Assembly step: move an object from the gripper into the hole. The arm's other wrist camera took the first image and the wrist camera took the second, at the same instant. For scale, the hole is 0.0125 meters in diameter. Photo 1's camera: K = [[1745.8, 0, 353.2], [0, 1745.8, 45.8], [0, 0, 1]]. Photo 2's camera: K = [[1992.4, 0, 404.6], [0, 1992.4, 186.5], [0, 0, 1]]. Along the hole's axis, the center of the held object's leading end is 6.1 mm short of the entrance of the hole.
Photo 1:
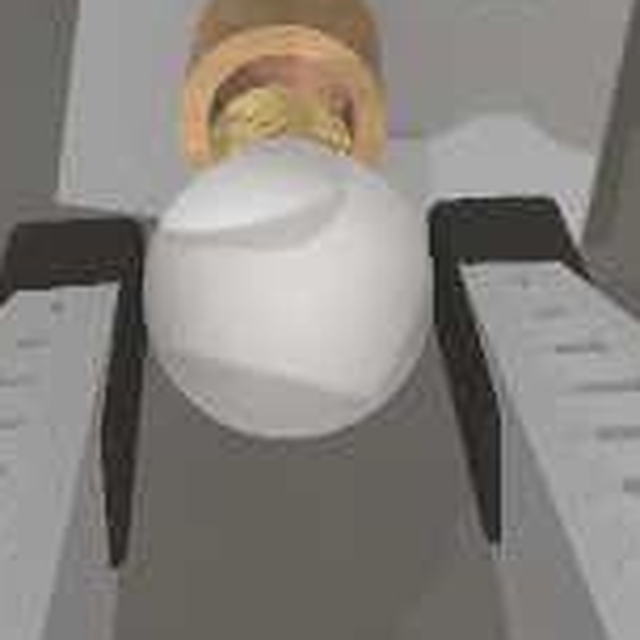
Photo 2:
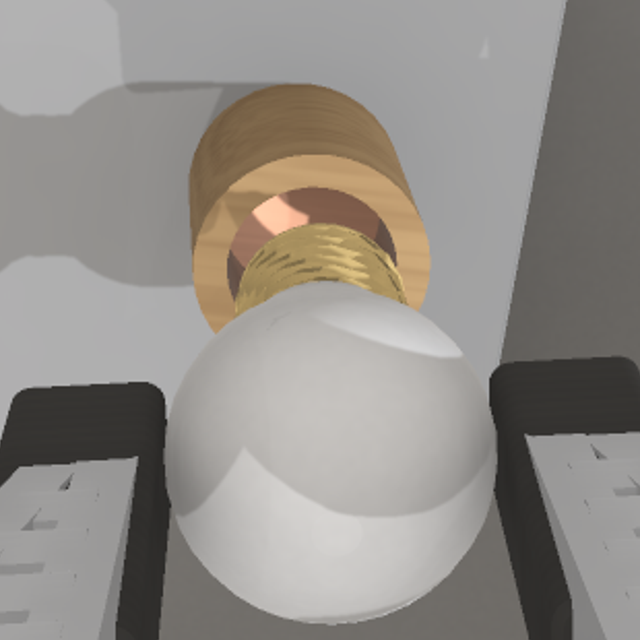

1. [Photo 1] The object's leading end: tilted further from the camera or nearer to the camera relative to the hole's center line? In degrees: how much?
0°
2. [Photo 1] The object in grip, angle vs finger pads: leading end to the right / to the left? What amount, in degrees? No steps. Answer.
0°
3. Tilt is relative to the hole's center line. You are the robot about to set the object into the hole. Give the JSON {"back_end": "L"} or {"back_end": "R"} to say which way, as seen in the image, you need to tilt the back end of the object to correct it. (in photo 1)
{"back_end": "L"}
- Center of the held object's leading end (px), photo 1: (279, 151)
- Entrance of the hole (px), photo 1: (282, 124)
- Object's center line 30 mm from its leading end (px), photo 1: (292, 326)
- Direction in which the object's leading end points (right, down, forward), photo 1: [-0.07, -0.32, 0.95]
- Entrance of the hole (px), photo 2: (312, 268)
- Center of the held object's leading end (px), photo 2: (319, 298)
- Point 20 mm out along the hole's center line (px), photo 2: (335, 378)
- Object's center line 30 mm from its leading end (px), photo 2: (334, 496)
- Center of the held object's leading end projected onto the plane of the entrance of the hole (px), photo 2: (313, 267)
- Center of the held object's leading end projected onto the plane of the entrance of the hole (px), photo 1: (281, 124)
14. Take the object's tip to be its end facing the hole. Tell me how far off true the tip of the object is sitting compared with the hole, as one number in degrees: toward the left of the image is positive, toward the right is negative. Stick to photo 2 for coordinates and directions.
-3°
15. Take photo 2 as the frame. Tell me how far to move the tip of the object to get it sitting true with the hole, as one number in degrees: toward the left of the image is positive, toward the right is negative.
3°
